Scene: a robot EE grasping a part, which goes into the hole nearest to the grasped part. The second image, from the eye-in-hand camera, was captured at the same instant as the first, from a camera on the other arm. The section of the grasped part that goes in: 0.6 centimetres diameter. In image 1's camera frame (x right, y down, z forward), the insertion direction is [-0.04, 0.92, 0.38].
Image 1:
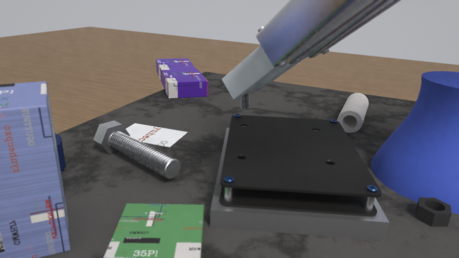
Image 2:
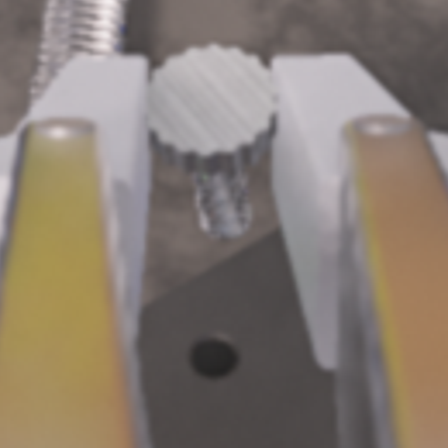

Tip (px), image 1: (245, 107)
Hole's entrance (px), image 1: (241, 156)
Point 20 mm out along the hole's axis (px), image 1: (243, 130)
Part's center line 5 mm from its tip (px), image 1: (245, 100)
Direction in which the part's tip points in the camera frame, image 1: [0.02, 0.90, 0.44]
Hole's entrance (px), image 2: (214, 356)
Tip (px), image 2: (225, 219)
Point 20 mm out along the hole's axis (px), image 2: (216, 287)
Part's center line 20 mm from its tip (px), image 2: (212, 120)
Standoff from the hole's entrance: 37 mm
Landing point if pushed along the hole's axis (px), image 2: (220, 355)
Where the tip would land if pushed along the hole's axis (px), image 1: (242, 156)
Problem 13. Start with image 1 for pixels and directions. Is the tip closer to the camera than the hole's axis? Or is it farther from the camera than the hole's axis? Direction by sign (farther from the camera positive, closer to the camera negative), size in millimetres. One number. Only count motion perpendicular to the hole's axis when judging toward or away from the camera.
1
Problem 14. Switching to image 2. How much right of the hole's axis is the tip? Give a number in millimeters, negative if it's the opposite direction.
1
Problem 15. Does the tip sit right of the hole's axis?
Yes
